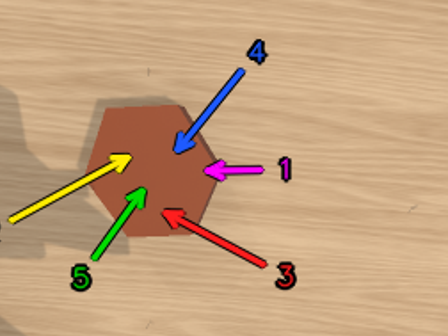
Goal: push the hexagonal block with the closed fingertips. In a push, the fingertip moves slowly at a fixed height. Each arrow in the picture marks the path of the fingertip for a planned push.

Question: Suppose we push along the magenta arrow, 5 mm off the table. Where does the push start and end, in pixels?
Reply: From (260, 169) to (208, 170)

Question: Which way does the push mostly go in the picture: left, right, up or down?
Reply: left

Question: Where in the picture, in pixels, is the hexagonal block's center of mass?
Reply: (155, 173)

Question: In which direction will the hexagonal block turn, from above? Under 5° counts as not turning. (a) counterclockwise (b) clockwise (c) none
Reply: c
